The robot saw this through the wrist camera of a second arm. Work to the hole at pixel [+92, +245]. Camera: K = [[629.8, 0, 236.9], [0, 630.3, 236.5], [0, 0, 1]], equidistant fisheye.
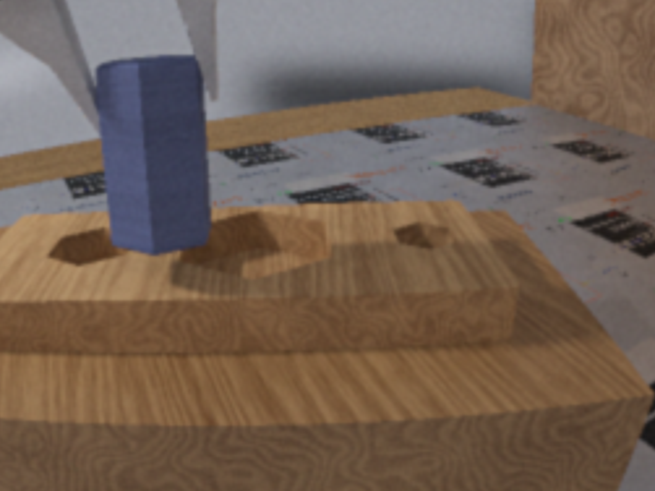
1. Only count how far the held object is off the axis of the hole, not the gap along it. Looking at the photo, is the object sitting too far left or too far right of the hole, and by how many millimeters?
Too far right, 27.3 mm
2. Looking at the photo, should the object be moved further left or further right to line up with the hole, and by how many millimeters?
Further left, 27.3 mm
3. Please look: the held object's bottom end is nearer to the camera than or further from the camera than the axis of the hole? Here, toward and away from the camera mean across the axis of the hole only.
Nearer
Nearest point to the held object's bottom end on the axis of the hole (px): (87, 215)
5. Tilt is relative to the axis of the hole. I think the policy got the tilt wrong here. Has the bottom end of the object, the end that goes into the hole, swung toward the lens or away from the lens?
toward
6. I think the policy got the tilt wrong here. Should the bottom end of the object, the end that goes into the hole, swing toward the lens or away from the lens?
away
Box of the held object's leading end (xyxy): [117, 222, 207, 255]
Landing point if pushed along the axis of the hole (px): (167, 271)
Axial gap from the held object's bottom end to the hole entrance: 13.2 mm
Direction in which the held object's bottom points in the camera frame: [0.04, 0.94, 0.35]
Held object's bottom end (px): (163, 237)
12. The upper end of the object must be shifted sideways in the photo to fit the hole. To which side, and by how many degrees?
Left, 2°
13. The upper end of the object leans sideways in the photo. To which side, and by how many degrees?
Right, 2°
